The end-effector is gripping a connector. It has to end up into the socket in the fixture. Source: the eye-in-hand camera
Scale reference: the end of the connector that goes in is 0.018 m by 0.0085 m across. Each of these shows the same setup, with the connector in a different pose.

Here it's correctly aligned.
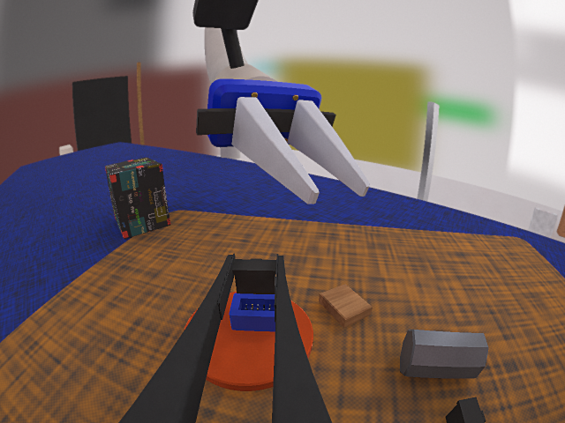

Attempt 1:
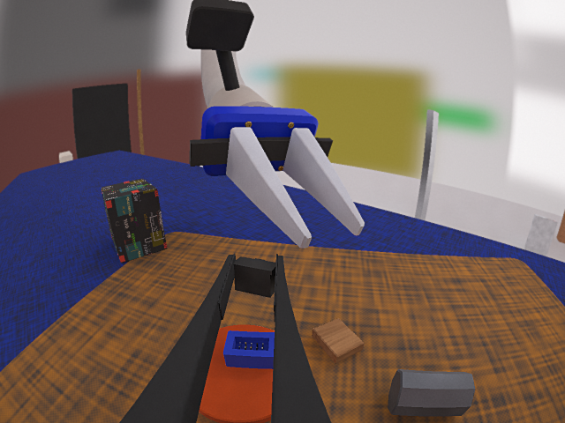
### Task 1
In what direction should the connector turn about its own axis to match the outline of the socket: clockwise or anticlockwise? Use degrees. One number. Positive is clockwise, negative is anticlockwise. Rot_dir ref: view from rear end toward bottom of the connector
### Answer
-19
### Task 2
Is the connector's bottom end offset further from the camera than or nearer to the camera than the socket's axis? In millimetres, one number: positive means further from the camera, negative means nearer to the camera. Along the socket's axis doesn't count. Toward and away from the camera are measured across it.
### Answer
7
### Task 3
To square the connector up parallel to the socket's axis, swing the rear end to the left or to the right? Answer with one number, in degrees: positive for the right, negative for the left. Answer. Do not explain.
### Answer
-1
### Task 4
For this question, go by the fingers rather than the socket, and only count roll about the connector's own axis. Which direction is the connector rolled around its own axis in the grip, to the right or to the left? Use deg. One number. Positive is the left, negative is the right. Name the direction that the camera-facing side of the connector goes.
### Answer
19

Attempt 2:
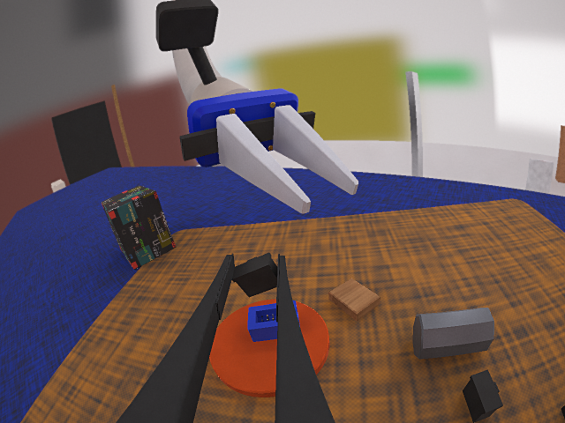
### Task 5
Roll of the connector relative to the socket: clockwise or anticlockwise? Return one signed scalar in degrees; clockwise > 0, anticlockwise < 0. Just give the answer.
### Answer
4
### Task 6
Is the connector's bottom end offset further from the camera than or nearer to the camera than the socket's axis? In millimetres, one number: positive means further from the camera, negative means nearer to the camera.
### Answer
-2
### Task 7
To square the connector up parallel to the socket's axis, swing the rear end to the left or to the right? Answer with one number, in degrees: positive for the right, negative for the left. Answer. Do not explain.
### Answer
19
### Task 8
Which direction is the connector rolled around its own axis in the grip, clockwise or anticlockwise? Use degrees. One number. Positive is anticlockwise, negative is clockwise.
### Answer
2

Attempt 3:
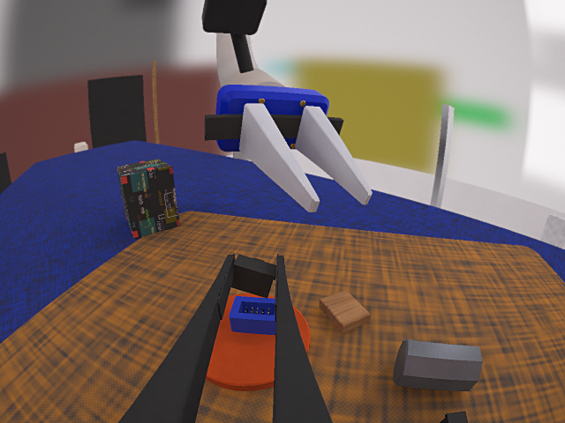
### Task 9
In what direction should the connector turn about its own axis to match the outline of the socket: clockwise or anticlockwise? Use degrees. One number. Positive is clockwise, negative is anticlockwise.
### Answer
-3
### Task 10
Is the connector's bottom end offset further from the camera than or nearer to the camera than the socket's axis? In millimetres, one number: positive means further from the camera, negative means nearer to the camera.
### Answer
-1
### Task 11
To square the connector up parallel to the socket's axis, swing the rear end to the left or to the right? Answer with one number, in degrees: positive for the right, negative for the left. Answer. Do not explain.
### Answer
-14
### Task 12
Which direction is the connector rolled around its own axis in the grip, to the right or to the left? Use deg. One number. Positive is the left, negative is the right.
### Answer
7

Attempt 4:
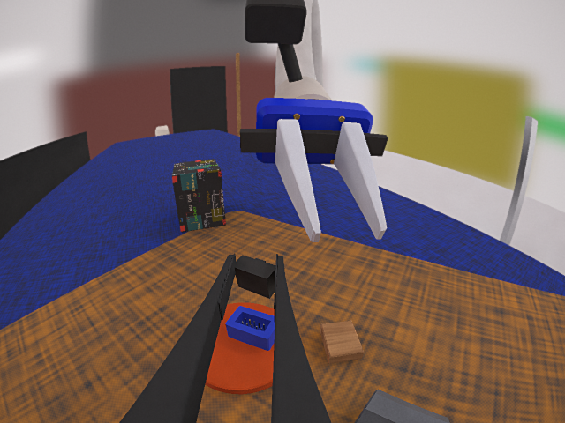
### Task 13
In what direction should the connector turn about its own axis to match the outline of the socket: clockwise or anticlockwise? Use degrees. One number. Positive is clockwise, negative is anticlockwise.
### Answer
-7
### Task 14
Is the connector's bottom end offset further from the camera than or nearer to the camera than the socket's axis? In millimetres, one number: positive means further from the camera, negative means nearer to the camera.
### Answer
-3
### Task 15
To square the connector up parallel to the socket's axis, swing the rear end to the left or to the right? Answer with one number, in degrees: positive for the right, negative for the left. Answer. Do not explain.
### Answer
5
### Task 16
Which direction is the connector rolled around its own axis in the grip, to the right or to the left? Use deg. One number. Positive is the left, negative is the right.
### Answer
28

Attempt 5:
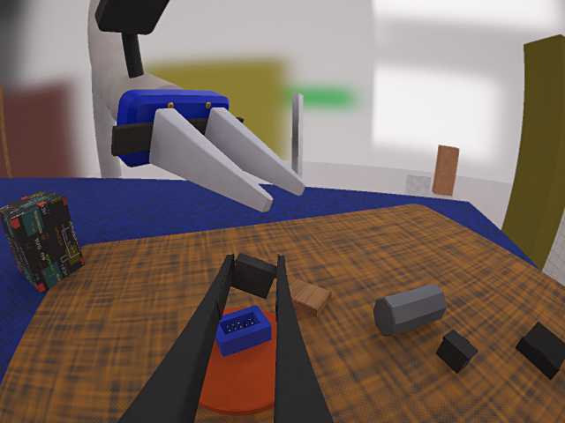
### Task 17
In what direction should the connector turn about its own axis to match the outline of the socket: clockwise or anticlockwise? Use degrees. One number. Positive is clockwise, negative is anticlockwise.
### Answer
-34
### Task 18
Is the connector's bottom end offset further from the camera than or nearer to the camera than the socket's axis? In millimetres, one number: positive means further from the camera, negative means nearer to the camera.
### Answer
6
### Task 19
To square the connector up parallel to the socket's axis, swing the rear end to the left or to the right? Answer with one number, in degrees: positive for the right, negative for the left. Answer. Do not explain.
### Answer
-21
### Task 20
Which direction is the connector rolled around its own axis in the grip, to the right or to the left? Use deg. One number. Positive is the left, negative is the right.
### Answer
3

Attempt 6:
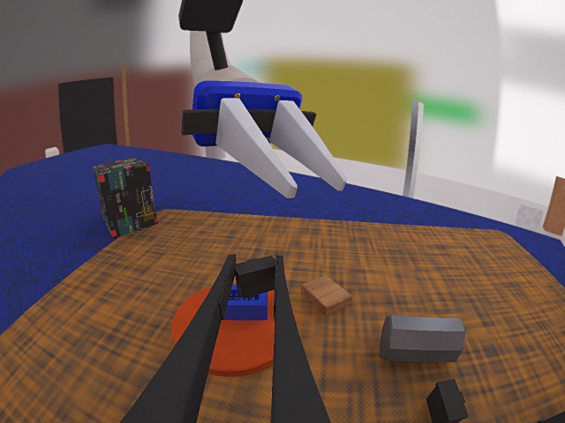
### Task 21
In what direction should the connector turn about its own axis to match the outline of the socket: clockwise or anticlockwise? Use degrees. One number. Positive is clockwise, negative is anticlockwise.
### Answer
24
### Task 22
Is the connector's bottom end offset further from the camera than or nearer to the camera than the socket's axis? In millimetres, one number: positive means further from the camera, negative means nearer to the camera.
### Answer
-9
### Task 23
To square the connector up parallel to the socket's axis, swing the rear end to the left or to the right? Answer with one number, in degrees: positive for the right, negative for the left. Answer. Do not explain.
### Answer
0
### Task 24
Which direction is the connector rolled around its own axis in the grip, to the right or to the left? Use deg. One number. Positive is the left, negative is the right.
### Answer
-27

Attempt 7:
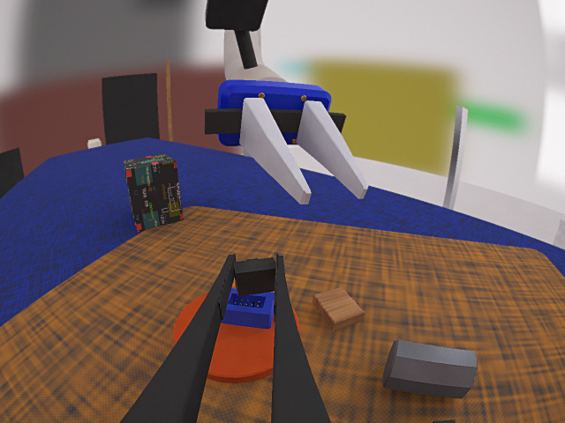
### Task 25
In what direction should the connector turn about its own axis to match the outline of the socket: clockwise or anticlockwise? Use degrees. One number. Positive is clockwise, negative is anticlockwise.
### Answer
25
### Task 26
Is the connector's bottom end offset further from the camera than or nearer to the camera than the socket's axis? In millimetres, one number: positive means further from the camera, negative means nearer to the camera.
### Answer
-4
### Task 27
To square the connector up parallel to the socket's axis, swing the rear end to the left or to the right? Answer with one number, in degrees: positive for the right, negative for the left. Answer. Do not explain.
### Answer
-3
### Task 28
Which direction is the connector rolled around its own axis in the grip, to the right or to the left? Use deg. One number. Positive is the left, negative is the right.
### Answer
-18
